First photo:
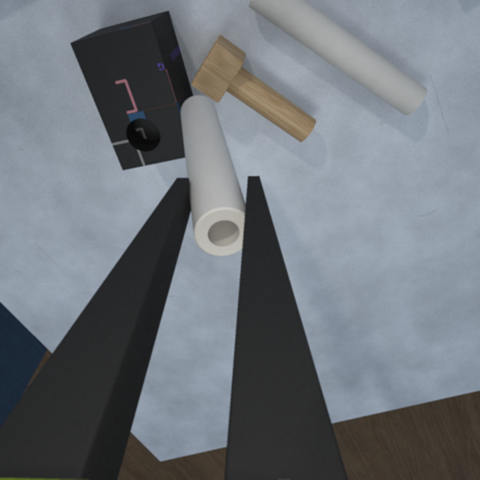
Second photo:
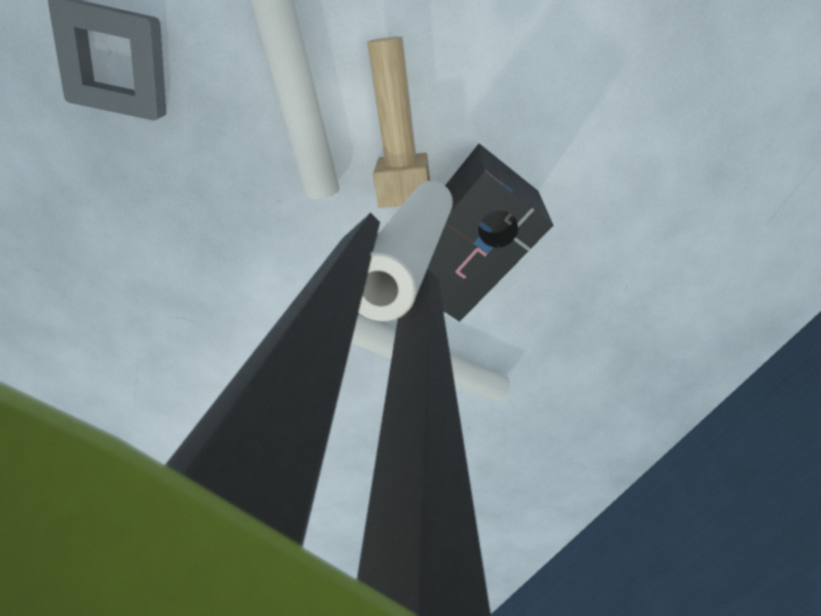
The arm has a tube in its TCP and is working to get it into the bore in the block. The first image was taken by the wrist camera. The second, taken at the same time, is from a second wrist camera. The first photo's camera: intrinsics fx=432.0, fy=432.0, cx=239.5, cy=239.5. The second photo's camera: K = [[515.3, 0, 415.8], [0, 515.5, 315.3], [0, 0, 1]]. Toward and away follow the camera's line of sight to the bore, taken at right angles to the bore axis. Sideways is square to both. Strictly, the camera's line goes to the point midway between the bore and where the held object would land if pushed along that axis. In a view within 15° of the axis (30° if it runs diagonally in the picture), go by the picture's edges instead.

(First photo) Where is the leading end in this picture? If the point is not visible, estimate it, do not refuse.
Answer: (198, 113)

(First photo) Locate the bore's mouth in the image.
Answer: (143, 135)

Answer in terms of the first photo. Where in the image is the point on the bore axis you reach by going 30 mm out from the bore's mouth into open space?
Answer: (127, 159)

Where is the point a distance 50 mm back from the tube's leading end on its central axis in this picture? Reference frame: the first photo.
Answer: (207, 157)

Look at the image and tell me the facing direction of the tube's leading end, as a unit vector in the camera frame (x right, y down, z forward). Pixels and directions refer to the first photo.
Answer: [-0.15, -0.57, 0.81]

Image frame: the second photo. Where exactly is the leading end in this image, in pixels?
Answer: (431, 202)

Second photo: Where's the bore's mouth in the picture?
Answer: (498, 229)

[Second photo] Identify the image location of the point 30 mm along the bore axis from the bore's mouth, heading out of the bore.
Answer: (505, 261)

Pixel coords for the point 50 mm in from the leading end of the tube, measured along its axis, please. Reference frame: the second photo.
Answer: (413, 232)

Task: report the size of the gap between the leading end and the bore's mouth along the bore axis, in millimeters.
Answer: 4.8 mm

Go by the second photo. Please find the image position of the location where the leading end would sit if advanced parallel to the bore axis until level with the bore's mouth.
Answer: (432, 197)

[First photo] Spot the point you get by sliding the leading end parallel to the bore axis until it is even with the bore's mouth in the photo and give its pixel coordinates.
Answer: (199, 110)

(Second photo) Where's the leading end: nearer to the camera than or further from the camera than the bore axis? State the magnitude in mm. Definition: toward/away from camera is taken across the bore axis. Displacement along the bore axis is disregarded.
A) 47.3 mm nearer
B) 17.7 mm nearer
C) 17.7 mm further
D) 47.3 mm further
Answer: B

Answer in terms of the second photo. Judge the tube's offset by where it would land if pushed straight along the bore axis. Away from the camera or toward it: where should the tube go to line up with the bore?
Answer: Away from it

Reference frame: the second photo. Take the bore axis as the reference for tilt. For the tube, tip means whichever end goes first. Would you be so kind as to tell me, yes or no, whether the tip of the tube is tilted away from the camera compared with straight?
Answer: Yes

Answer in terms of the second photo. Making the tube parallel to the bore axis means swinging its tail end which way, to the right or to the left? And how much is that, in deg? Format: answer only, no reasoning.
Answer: right, 5°

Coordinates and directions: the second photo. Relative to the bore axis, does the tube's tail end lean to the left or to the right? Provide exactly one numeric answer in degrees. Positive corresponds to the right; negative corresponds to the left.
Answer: -5

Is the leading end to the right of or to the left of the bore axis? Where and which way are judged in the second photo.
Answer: left

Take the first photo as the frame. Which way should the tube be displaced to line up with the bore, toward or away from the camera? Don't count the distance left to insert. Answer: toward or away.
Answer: away

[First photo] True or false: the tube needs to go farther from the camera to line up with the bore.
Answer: True
